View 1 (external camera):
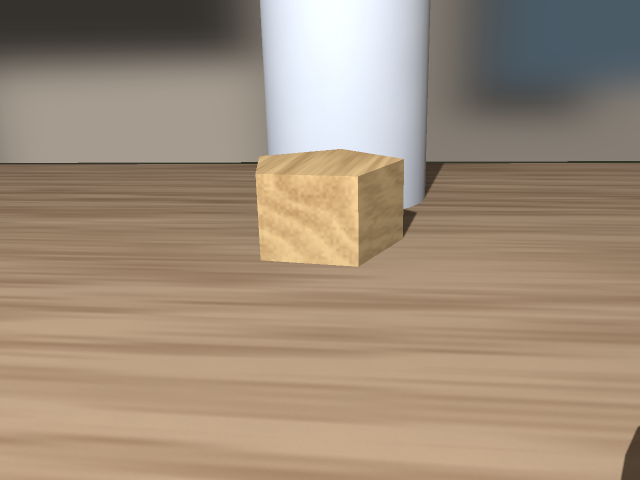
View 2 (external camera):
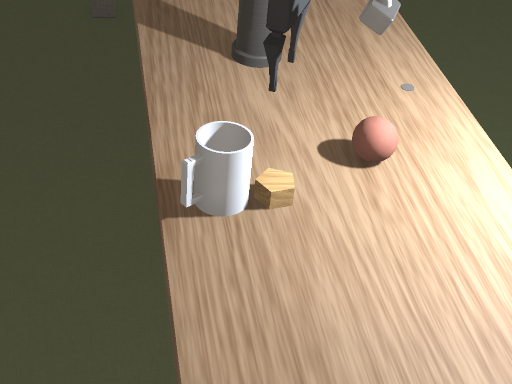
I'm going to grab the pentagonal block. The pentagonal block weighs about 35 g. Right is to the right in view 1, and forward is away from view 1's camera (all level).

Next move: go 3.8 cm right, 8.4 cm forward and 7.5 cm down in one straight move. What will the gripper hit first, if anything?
Nothing
